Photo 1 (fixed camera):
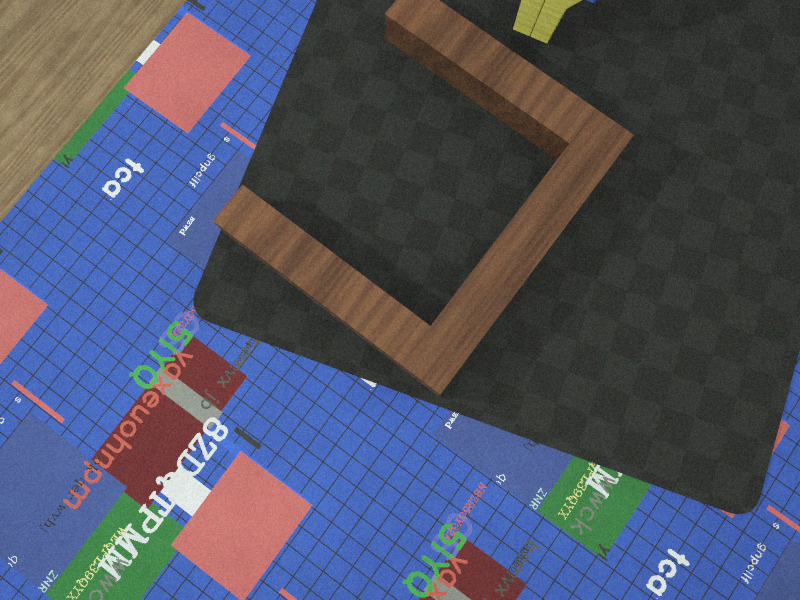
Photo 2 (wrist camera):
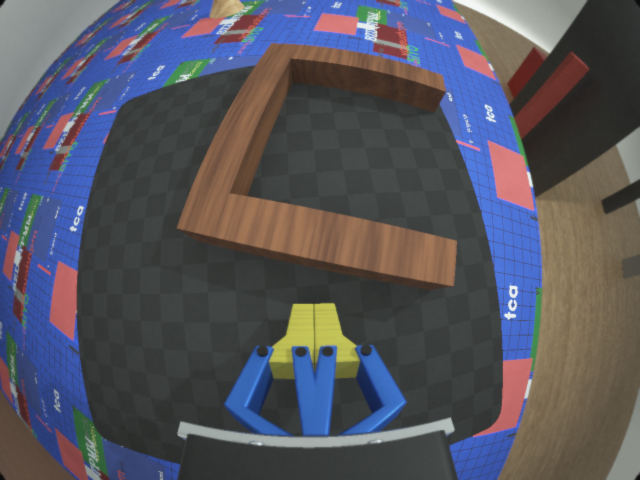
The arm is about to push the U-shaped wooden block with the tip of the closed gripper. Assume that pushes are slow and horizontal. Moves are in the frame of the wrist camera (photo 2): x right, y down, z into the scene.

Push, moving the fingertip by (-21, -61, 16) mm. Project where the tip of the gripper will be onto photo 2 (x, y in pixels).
(277, 196)

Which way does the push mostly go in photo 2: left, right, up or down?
up

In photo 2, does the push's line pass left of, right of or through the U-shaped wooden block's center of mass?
Left of it

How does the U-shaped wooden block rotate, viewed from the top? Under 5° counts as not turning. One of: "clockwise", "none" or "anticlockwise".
clockwise

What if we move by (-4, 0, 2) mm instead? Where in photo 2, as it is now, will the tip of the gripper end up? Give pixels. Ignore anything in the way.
(305, 312)

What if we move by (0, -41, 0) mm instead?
(313, 230)
